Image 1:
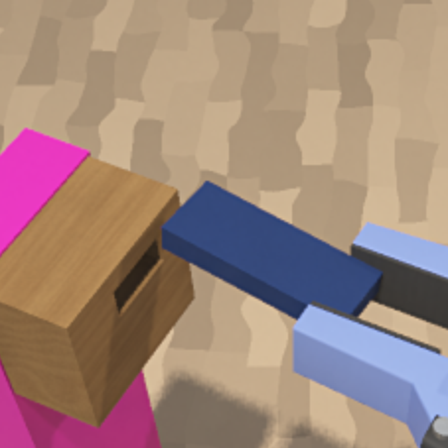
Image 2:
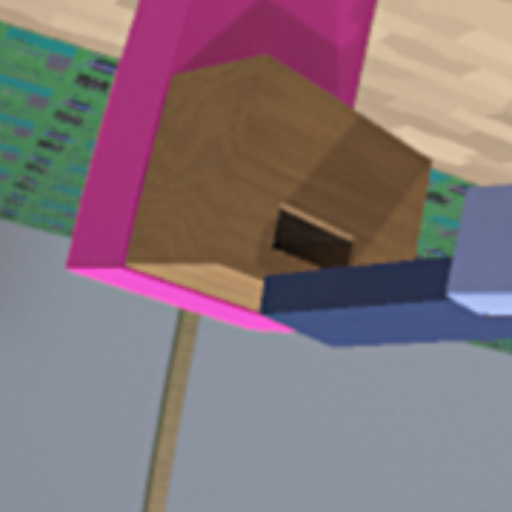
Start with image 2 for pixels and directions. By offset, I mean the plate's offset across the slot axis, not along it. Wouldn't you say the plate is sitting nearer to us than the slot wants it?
Yes
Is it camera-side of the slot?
Yes.
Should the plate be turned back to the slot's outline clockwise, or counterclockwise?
counterclockwise
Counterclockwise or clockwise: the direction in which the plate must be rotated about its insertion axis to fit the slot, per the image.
counterclockwise
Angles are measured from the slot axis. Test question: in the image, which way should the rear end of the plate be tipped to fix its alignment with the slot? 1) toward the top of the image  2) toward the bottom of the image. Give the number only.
2
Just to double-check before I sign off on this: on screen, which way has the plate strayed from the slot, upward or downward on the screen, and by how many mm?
Downward, 10.9 mm
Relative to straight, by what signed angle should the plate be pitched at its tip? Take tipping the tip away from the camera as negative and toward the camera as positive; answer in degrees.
-5.1°
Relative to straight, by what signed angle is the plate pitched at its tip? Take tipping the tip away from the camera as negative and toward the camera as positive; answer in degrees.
+5.1°
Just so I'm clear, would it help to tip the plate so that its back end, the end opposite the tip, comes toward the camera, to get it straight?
Yes
